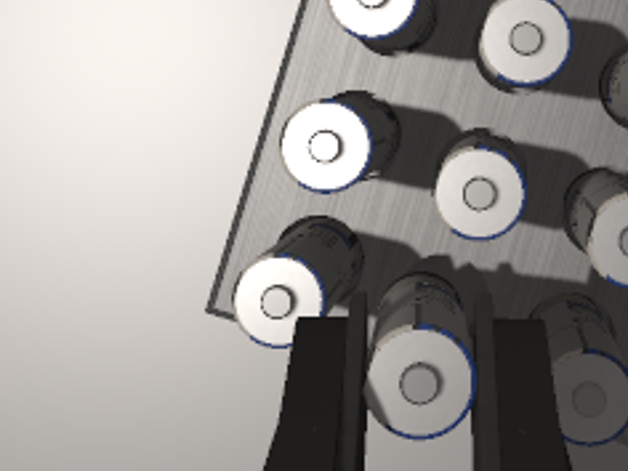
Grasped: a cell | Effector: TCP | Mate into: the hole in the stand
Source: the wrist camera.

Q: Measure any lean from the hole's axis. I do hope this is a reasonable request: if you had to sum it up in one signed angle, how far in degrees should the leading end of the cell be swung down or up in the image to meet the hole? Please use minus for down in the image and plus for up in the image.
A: +1.6°

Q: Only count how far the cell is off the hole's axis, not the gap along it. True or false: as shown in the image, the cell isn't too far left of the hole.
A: False

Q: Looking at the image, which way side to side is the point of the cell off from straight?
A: Left

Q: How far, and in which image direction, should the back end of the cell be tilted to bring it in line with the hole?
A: 2.9° to the left

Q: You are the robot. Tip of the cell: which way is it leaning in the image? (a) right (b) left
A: b
